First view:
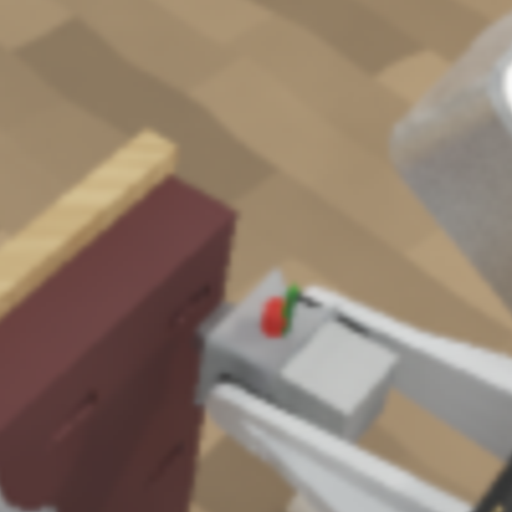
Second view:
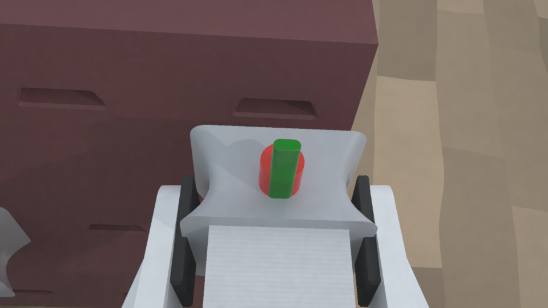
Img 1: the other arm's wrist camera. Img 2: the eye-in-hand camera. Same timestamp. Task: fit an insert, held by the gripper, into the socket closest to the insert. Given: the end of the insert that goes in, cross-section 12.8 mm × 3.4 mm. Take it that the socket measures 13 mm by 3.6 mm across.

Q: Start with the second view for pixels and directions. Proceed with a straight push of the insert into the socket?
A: Yes. It's lined up and straight, so push it straight in.
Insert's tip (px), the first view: (210, 321)
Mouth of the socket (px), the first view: (188, 308)
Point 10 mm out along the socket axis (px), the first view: (233, 334)
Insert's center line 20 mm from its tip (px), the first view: (303, 375)
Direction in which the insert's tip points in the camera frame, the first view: [-0.81, -0.49, 0.32]
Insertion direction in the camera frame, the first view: [-0.81, -0.49, 0.32]
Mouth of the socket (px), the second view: (275, 109)
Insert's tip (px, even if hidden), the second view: (275, 134)
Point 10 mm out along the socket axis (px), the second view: (275, 162)
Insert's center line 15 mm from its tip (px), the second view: (275, 223)
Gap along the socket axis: 5.0 mm
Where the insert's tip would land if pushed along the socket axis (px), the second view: (275, 109)
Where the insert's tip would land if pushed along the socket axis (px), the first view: (188, 308)
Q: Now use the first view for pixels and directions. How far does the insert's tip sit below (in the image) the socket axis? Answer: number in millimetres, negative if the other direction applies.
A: 0.0
